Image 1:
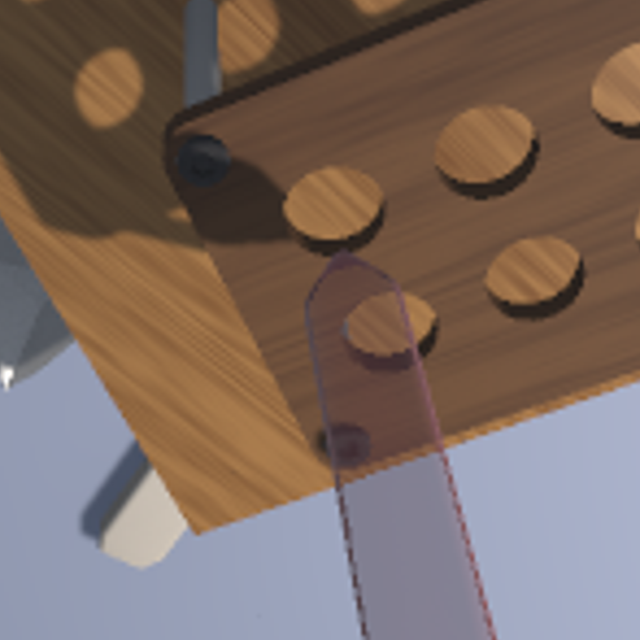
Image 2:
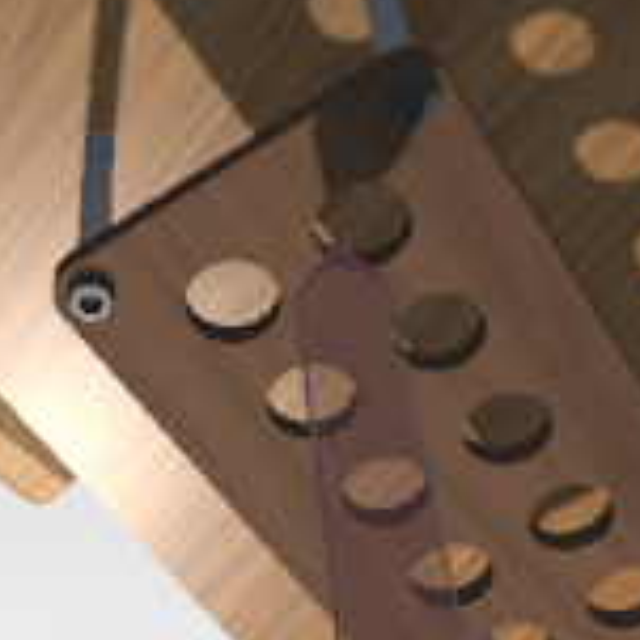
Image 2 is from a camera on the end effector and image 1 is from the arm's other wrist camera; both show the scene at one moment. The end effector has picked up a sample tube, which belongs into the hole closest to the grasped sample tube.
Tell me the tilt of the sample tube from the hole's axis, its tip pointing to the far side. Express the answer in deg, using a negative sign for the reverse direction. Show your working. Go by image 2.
If it were straight, the sample tube would be seen about 31° from end-on
It's seen about 34° from end-on
Its back end leans 34 - 31 = 3° to the far side, so its tip points to the near side
Final answer: -3

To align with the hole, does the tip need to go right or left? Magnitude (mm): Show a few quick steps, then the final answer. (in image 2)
Tip at [335, 256], hole at [363, 226]
Gap along the axis ≈ 5.1 mm
Pushed straight in, it lands at [331, 237]
Its miss has a component of 32.9 px left
Scale that way ≈ 7.24 px/mm
Offset = 32.9 / 7.24 = 4.5 mm
Final answer: 4.5 mm right

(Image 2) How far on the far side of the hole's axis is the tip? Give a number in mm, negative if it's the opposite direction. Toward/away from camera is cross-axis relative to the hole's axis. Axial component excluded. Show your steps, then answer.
Image 2: tip at [335, 256], hole at [363, 226]
Image 1: tip at [343, 260], hole at [334, 212]
Let g be the gap along the axis, d the offset away from image 2's camera, and s the offset to the right in image 2
s ≈ -4.5 mm
In image 2 it looks 3.2 mm out along the axis: 0.51 g + 0.86 d + 0.02 s = 3.2
In image 1 it looks 0.2 mm across the axis (right is positive): 0.99 d + 0.12 s = 0.2
Solving: g = 5.2 mm, d = 0.7 mm
Final answer: 0.7

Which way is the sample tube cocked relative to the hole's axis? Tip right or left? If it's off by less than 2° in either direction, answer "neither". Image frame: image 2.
neither
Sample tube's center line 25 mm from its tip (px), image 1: [367, 369]
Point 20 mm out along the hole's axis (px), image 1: [345, 292]
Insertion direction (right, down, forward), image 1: [-0.02, -0.61, 0.80]
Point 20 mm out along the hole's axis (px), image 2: [380, 303]
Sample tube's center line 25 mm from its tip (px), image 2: [353, 367]
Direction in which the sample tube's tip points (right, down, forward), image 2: [-0.02, -0.64, 0.77]
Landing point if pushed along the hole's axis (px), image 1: [340, 241]
